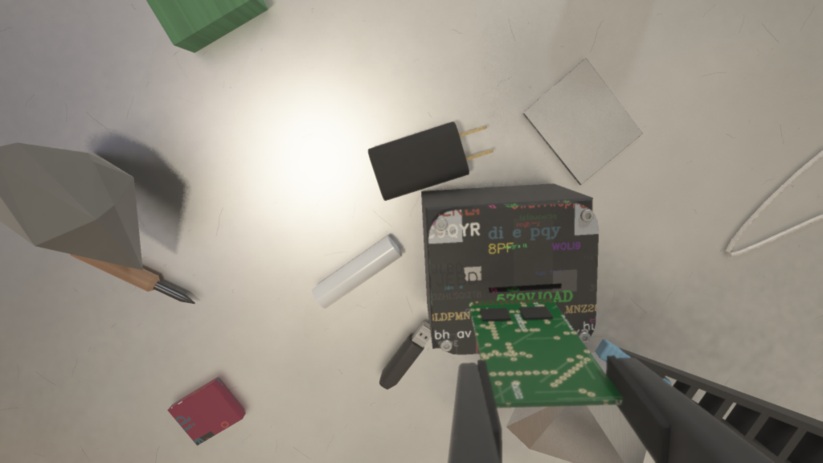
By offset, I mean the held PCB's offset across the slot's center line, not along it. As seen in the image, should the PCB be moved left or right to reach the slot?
Right
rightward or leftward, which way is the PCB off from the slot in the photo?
leftward
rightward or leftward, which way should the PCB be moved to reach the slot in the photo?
rightward
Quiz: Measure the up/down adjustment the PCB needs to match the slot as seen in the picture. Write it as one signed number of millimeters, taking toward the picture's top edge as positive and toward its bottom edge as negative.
-4 mm
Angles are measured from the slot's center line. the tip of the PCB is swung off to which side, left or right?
right
